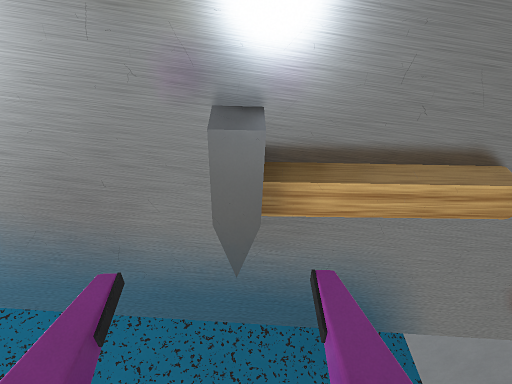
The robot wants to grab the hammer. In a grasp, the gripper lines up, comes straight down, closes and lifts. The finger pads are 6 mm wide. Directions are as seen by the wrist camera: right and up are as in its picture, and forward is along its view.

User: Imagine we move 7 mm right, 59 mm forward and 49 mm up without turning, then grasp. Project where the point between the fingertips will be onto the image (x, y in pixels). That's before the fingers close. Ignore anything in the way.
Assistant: (243, 157)

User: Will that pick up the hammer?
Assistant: Yes.

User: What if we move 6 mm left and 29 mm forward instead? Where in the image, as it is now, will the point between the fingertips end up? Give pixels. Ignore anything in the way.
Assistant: (211, 260)

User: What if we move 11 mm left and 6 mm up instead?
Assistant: (187, 260)
